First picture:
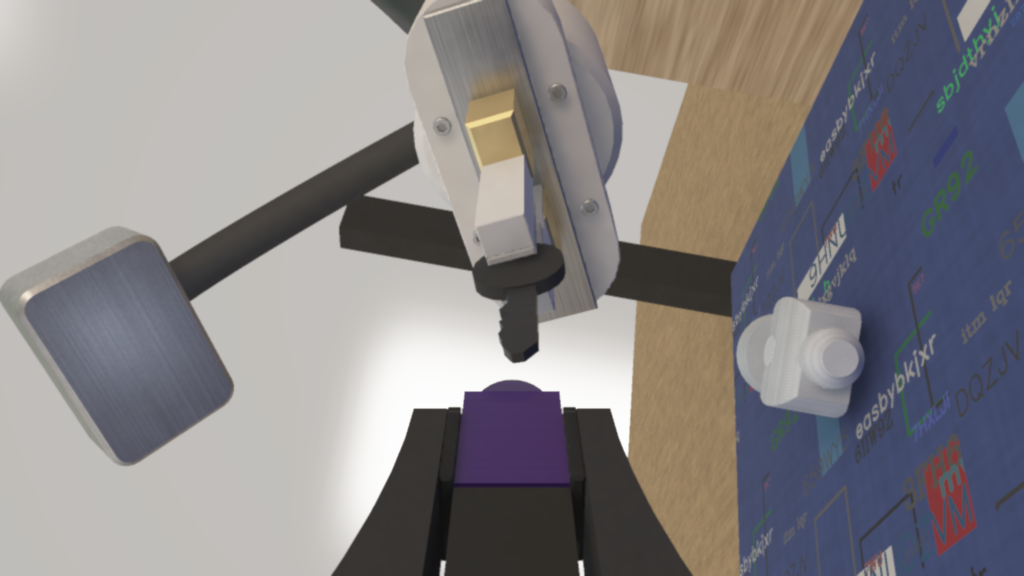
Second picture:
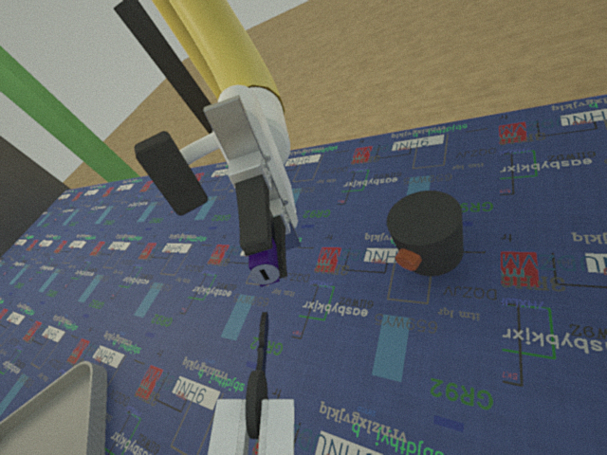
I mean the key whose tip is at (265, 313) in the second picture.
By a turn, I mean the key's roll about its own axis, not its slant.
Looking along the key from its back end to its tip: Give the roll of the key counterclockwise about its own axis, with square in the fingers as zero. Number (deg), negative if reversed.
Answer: 7
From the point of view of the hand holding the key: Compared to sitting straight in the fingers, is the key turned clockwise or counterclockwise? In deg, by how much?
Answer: 7 degrees counterclockwise
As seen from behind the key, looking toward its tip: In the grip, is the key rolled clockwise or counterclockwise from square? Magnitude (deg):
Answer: 7 degrees counterclockwise
